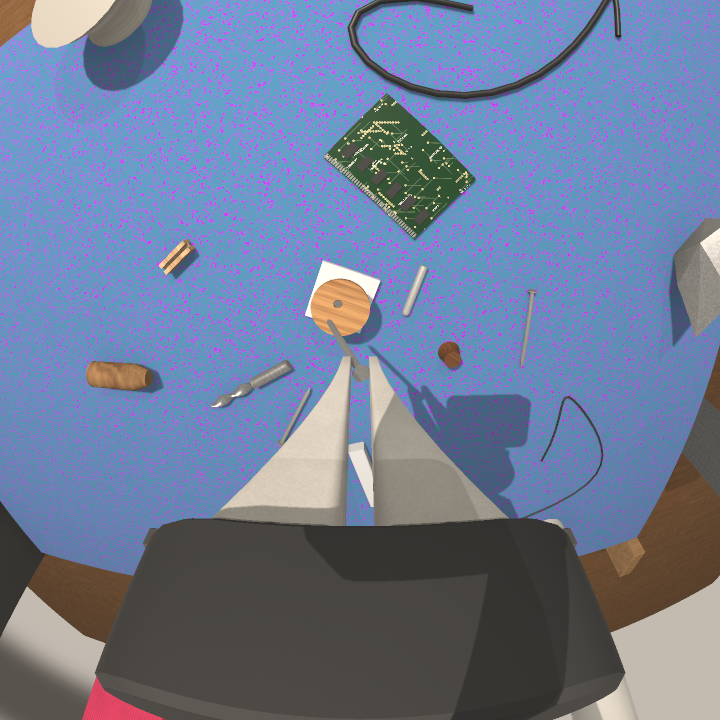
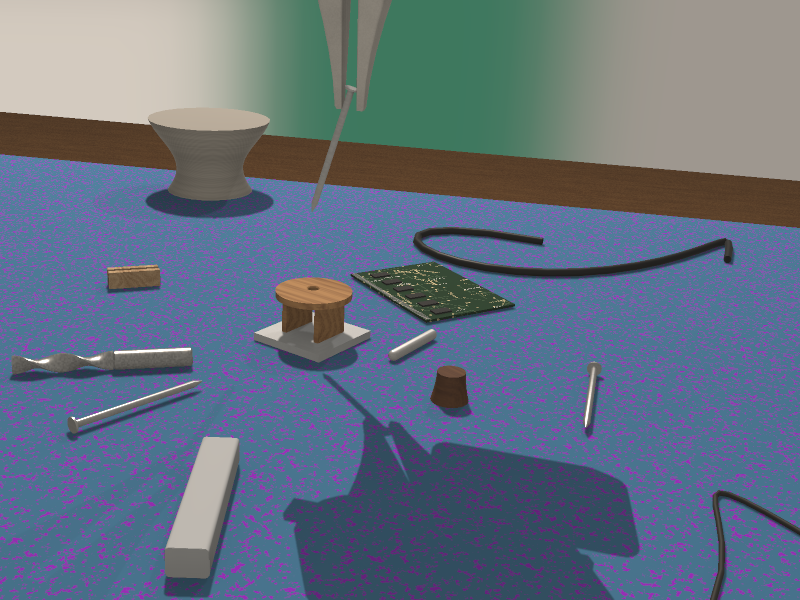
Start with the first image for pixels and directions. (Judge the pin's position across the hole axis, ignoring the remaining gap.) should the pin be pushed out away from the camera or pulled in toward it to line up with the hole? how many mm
pushed out away from the camera, 3.8 mm
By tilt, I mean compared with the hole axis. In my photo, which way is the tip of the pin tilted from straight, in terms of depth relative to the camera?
Away from the camera
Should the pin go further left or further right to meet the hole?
right
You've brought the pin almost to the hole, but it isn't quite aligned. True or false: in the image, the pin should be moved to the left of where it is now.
False
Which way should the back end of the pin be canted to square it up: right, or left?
It should be canted left.
